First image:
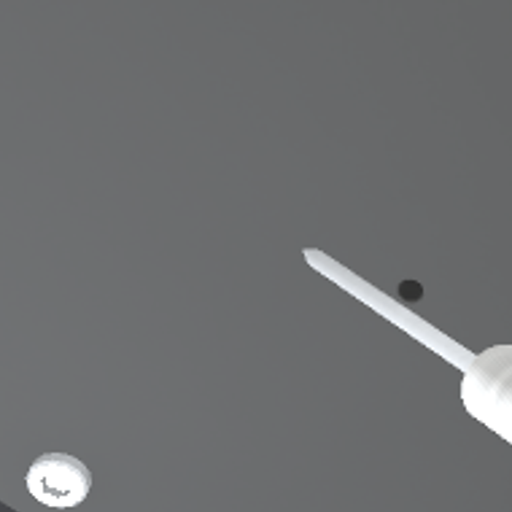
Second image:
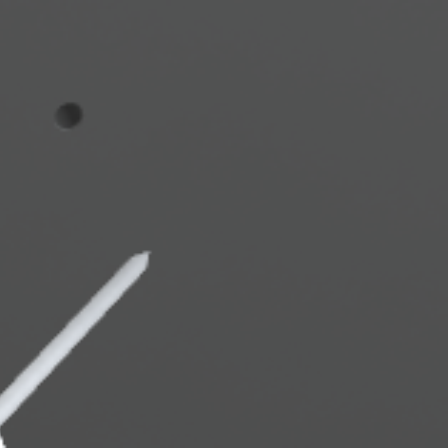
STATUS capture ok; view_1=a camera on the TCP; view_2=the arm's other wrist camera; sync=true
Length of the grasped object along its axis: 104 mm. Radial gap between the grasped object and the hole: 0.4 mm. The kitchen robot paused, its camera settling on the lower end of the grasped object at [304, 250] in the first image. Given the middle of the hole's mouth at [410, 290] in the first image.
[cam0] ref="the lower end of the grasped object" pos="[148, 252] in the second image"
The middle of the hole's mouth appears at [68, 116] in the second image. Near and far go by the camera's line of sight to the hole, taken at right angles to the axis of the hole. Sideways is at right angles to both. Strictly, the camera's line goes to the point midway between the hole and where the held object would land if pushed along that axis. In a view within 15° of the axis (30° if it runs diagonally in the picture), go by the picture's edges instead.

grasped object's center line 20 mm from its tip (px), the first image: [391, 309]
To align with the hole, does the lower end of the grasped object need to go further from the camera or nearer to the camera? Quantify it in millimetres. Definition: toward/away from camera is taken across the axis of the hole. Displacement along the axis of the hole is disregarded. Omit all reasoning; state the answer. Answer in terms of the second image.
13.0 mm nearer
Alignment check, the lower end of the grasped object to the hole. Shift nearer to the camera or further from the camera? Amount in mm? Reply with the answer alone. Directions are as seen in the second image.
13.0 mm nearer
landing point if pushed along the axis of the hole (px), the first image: [320, 210]
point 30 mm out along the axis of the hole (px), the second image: [129, 247]
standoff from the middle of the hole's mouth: 10.0 mm
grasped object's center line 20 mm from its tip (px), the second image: [67, 339]
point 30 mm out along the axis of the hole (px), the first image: [373, 429]
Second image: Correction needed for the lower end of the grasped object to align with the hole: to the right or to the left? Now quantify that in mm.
1.3 mm left
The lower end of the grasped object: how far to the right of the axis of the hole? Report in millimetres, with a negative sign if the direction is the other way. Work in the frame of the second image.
1.3
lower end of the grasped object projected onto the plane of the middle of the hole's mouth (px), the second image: [127, 210]
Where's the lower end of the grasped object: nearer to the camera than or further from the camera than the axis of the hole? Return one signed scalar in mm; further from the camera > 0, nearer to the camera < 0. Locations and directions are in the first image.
-5.9
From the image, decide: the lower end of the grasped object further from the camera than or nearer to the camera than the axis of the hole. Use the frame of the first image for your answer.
nearer
